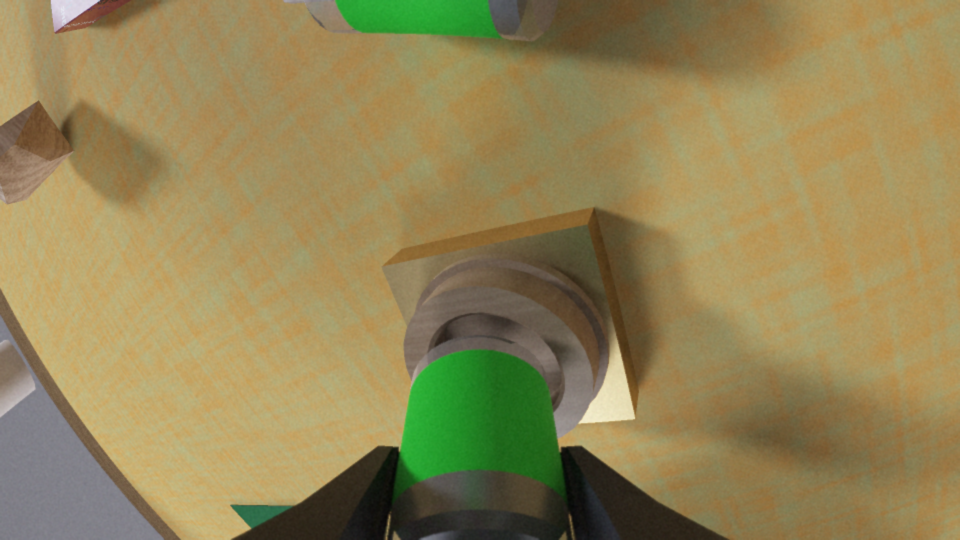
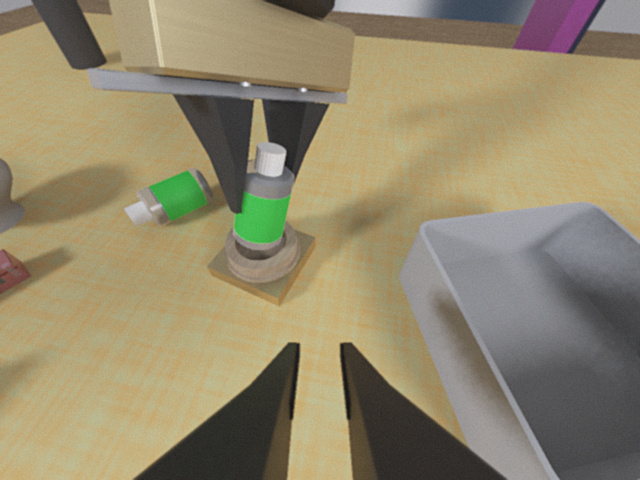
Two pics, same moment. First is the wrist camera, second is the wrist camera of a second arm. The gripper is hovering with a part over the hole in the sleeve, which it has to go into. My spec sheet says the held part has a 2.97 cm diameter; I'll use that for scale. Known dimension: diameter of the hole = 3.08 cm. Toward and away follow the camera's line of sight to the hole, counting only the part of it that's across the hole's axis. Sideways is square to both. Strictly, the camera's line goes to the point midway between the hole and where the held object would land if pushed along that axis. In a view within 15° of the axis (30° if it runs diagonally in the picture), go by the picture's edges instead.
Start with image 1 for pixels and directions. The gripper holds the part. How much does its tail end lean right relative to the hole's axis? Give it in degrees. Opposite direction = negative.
18.2
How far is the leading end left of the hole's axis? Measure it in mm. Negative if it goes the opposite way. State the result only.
1.7
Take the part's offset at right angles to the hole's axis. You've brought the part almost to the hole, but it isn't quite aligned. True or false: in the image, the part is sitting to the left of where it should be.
True
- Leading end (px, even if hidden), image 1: [479, 384]
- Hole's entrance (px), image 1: [493, 375]
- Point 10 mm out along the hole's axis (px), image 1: [479, 403]
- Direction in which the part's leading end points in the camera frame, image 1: [0.00, -0.46, 0.89]
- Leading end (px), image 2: [257, 236]
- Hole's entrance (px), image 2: [260, 239]
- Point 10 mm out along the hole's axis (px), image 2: [258, 229]
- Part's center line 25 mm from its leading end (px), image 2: [262, 203]
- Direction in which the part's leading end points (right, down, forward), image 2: [-0.26, 0.77, 0.58]
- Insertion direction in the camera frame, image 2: [-0.02, 0.63, 0.78]
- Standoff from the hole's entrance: 4.4 mm
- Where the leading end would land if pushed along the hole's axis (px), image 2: [258, 241]
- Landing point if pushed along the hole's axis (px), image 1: [486, 373]
